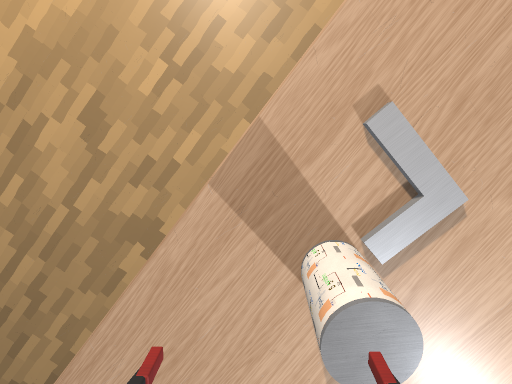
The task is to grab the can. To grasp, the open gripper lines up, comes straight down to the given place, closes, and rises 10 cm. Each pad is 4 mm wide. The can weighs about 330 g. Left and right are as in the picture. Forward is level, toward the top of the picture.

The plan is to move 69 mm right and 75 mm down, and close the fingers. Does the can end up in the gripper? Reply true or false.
false
